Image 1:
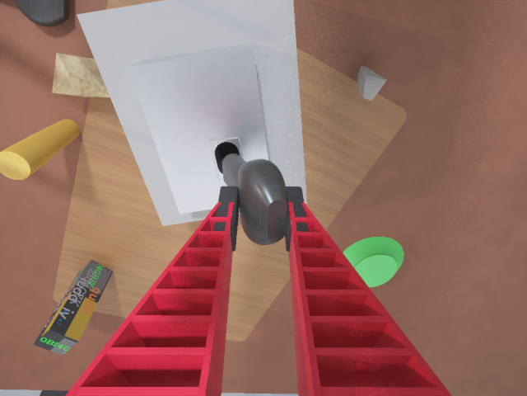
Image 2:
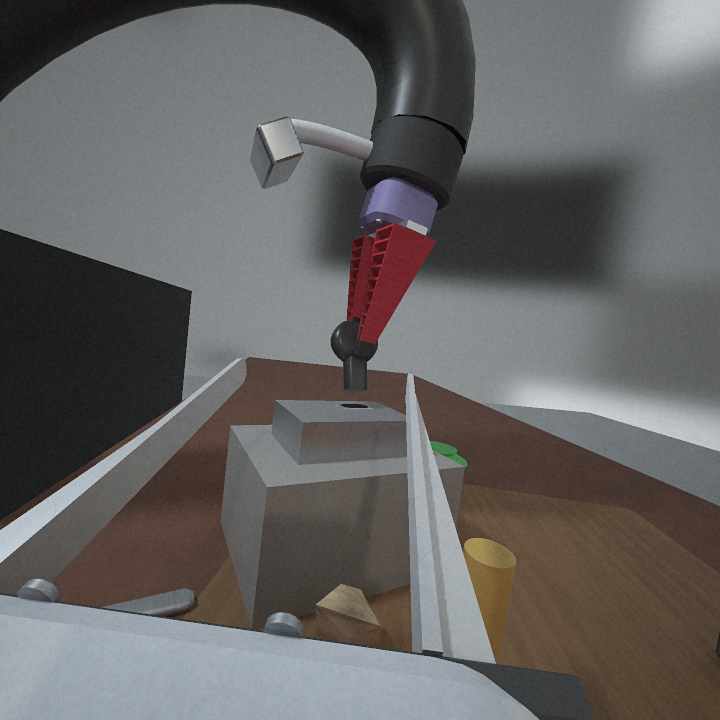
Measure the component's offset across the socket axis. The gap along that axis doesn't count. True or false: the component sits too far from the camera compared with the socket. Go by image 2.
True
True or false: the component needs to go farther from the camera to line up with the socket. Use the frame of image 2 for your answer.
False
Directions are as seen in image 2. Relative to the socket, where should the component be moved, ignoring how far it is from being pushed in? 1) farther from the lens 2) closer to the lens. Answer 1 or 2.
2
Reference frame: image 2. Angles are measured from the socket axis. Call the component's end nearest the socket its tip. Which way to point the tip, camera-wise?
Away from the camera.
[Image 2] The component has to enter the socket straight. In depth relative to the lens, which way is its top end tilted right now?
Away from the lens
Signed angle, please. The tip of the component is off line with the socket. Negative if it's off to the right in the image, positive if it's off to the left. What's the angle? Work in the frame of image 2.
-9°
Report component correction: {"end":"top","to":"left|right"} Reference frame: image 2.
{"end":"top","to":"right"}
